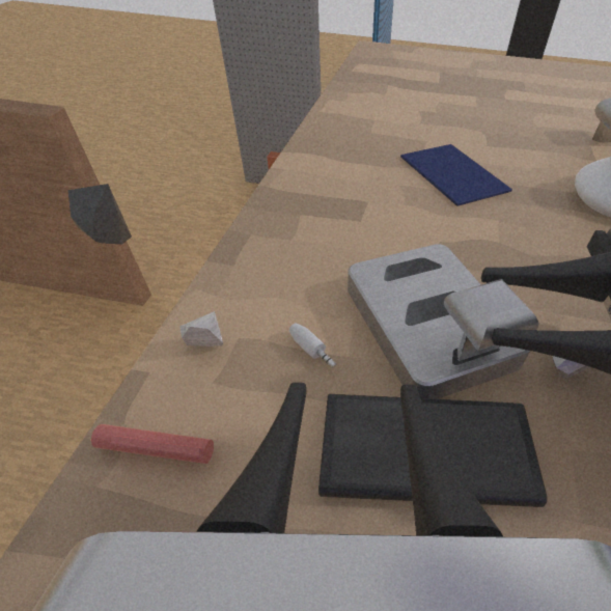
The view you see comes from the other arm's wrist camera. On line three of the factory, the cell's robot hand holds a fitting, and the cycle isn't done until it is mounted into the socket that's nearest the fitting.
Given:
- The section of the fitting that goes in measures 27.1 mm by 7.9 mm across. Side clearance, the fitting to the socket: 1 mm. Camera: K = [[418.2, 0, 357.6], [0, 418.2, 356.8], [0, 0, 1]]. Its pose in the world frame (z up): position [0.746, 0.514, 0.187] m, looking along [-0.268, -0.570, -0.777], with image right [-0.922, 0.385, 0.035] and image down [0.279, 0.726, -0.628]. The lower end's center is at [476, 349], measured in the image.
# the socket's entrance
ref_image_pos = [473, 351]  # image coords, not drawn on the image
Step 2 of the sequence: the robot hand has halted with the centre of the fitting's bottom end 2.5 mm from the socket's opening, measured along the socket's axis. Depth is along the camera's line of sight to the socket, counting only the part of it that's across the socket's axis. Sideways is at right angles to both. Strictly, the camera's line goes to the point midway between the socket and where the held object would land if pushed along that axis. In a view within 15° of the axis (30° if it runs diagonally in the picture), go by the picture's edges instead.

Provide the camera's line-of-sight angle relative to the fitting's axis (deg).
43°
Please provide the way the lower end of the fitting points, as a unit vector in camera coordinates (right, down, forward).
[-0.04, 0.63, 0.78]
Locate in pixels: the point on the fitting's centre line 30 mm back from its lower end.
[492, 308]
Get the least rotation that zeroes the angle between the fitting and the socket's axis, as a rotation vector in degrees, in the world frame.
[0, 0, 0]
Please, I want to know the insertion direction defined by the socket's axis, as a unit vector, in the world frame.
[0.00, 0.00, -1.00]
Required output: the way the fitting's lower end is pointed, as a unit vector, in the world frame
[0.00, 0.00, -1.00]
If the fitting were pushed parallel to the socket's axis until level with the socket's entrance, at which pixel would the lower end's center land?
[474, 352]
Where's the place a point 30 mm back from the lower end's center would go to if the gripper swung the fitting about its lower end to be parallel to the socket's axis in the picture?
[492, 308]
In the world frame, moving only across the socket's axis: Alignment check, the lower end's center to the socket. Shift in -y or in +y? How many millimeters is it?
-y, 0.8 mm
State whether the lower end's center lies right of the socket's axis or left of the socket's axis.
right
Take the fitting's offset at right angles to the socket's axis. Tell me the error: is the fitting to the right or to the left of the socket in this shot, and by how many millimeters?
To the right, 1.0 millimeters
